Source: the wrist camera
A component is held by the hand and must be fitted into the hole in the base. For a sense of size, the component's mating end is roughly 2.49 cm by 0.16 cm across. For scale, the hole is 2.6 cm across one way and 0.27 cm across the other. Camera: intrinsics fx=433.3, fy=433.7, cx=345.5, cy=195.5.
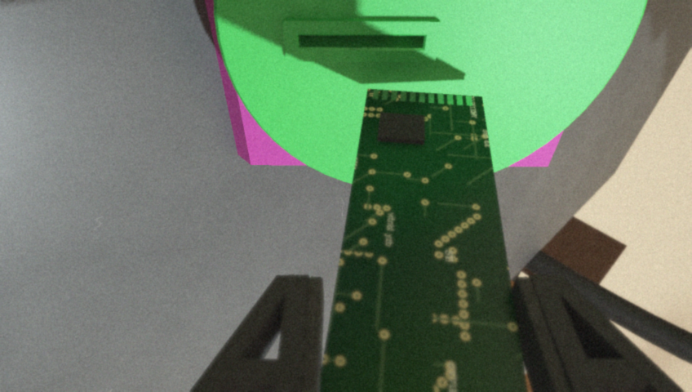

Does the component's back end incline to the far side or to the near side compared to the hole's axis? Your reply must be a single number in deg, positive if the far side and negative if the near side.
1

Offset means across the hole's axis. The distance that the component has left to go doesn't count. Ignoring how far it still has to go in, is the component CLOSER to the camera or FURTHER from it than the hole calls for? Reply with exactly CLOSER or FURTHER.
FURTHER

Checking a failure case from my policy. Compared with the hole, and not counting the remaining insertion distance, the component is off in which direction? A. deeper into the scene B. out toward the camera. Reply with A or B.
A

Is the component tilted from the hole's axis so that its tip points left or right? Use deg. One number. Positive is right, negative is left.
8

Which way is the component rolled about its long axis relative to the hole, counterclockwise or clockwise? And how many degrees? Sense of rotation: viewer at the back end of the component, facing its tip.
0°
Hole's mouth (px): [361, 42]
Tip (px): [423, 95]
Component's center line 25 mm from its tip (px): [423, 173]
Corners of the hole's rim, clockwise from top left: [298, 35], [424, 36], [422, 48], [299, 48]
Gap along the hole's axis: 2.8 mm
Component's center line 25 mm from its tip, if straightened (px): [441, 169]
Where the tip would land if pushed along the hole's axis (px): [422, 88]
